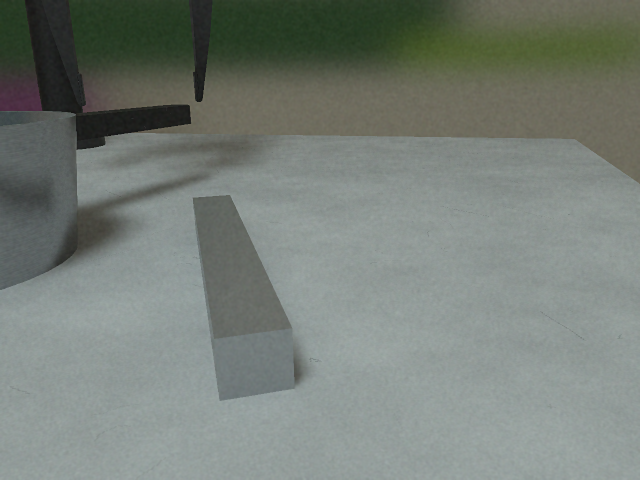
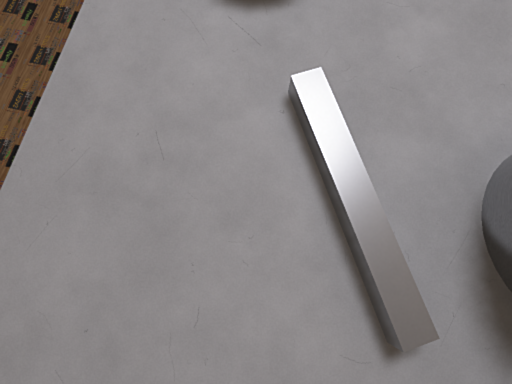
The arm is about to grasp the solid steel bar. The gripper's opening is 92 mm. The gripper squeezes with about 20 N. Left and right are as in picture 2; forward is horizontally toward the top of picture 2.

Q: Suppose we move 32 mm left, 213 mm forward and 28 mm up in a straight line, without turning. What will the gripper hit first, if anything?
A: Nothing
